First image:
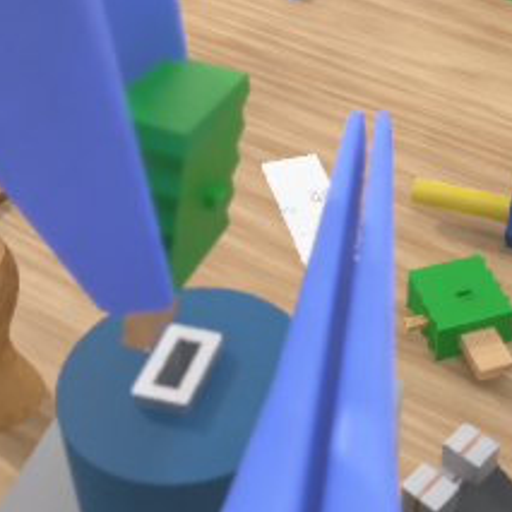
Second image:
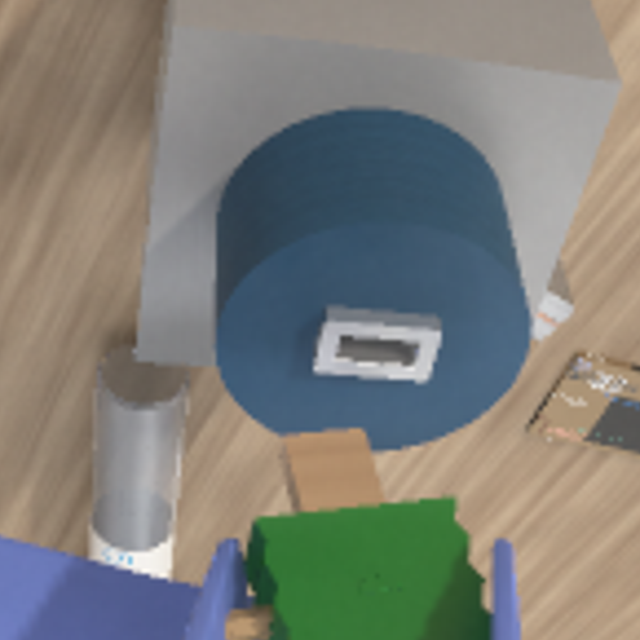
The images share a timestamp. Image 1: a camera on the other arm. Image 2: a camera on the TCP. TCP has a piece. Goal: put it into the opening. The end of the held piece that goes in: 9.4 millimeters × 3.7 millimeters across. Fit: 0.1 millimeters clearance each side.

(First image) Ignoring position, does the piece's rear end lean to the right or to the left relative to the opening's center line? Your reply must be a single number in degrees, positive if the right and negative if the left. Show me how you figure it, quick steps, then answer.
Tip at (149, 329)
30 mm back along its center line: (172, 135)
If it were straight, that would be at (123, 152)
The difference has a component of 51.7 px to the right
At about 8.49 px/mm, that's 51.7 / 8.49 = 6.1 mm
Its rear end leans asin(6.1 / 30) = 12° that way, so its tip points to the left
Final answer: 12
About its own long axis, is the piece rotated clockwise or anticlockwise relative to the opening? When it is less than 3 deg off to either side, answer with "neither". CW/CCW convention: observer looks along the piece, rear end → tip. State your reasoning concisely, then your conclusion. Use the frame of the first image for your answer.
Across its tip, its midline runs from (137, 325) to (161, 333)
Matched to the opening, that would run from (137, 325) to (161, 333)
So it's rolled about 0°
Final answer: neither
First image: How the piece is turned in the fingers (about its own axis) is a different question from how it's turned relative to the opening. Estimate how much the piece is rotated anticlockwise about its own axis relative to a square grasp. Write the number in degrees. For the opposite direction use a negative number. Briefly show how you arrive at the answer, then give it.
Across its tip, its midline runs from (137, 325) to (161, 333)
Square in the fingers, that would run from (136, 328) to (162, 330)
So it's rolled about 17° clockwise
Final answer: -17
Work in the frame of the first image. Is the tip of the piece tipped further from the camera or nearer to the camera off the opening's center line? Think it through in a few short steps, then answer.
If it were straight, the piece would be seen about 45° from end-on
It's seen about 52° from end-on
Its rear end leans 52 - 45 = 7° further from the camera, so its tip points nearer to the camera
Final answer: Nearer
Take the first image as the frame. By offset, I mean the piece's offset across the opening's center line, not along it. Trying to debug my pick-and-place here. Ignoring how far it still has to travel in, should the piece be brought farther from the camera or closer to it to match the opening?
Farther
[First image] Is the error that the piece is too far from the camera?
No
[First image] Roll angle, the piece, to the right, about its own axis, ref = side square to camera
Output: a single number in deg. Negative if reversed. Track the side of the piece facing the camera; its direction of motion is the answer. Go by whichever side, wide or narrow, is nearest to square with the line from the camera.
-20
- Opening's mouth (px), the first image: (178, 362)
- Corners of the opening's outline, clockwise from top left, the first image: (178, 337), (203, 342), (177, 389), (152, 384)
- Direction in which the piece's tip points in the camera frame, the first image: [-0.21, 0.88, 0.43]
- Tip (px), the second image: (320, 440)
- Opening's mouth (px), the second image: (377, 351)
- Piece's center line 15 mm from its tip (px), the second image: (352, 553)
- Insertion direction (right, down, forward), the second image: [-0.11, -0.80, 0.59]
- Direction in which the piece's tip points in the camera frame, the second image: [-0.27, -0.86, 0.43]
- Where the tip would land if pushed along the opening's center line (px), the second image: (314, 349)
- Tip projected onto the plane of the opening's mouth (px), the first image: (160, 401)
